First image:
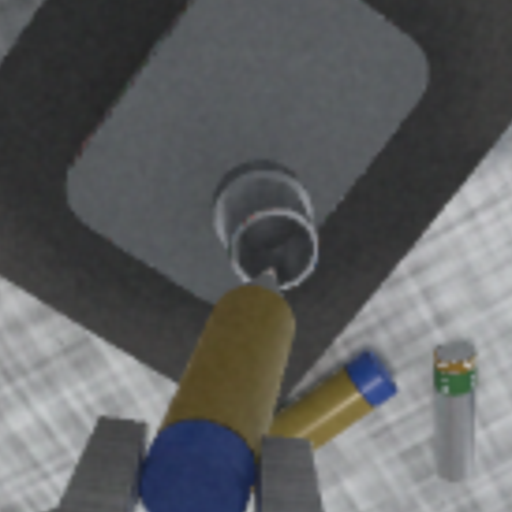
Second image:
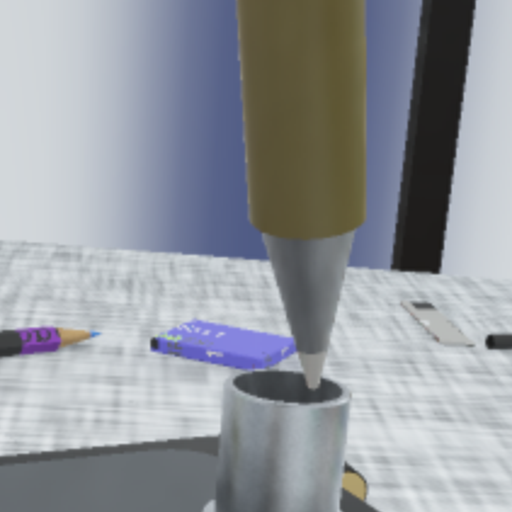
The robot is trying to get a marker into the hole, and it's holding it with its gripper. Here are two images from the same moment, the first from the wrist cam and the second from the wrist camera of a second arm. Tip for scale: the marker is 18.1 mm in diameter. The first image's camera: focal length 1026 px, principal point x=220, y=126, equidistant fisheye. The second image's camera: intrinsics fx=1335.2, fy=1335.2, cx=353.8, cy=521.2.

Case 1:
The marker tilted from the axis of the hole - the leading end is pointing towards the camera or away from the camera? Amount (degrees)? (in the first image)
6° away
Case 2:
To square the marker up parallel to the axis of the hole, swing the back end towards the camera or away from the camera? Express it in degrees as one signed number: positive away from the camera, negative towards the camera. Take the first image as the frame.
6
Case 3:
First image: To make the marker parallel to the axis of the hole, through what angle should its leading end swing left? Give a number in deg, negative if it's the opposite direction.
14
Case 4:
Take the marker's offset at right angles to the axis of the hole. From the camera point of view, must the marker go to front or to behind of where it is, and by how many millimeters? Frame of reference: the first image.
To front, 4 mm
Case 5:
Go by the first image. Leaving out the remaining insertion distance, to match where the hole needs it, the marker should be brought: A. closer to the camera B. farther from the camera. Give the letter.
A
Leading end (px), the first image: x=270, y=272
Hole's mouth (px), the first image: x=275, y=251
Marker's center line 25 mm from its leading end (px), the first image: x=256, y=314
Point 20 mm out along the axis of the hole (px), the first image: x=287, y=285
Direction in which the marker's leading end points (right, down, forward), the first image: [0.18, -0.24, 0.95]
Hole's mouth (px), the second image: x=288, y=386
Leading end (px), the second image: x=313, y=386
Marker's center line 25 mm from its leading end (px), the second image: x=308, y=246
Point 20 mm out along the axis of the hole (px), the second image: x=299, y=268
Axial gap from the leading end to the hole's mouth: 0.001 m
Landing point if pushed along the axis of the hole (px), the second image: x=312, y=393
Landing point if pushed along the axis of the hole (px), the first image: x=270, y=269
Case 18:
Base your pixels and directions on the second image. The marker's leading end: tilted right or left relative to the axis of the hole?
Right
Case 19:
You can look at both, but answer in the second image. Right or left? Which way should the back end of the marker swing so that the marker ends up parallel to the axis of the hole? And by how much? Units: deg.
7° right
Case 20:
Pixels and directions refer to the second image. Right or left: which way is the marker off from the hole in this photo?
It's off to the right.
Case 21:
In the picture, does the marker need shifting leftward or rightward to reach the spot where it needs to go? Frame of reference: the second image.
It needs shifting leftward.
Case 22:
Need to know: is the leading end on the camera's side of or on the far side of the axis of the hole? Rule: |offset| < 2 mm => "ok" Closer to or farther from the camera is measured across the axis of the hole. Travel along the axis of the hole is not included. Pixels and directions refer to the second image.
Camera's side
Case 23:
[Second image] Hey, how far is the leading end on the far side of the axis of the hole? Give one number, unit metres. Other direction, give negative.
-0.003
